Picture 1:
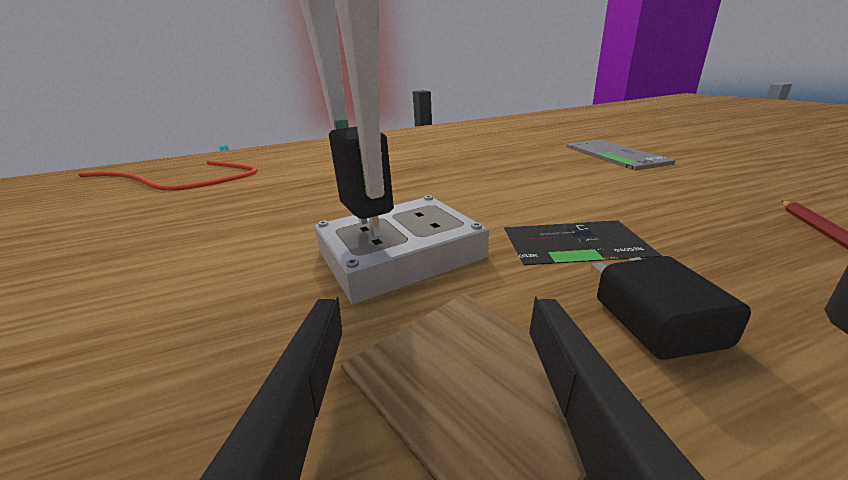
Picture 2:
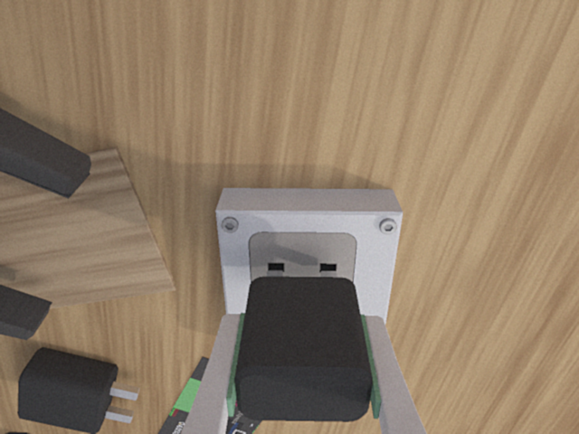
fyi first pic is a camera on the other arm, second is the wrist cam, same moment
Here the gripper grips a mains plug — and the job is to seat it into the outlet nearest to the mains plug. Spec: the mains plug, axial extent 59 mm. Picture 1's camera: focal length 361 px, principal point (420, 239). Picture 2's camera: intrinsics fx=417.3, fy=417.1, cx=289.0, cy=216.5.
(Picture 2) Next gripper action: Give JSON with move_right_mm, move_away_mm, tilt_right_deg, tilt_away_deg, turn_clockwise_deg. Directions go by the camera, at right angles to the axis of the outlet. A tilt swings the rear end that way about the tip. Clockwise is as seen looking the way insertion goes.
{"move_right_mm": 0.2, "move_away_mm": 0.3, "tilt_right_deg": 0, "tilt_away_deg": 0, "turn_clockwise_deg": 0}
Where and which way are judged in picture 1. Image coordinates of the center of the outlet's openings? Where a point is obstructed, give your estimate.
(370, 235)
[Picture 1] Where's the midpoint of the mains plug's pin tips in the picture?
(369, 228)
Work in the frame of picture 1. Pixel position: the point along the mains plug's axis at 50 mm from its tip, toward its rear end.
(358, 148)
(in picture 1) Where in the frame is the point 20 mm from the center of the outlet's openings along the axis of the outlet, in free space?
(366, 205)
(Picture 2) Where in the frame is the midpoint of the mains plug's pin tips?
(301, 274)
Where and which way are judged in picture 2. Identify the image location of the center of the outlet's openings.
(302, 267)
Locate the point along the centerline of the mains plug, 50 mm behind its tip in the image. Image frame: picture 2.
(302, 374)
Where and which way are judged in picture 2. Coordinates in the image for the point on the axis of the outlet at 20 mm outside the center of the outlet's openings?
(302, 299)
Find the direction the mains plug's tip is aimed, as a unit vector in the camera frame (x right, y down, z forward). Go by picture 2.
[0.02, -0.50, 0.87]
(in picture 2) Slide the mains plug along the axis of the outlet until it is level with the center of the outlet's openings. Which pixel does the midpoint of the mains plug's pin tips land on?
(301, 267)
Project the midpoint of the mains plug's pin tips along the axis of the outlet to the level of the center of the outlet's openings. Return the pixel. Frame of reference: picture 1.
(370, 235)
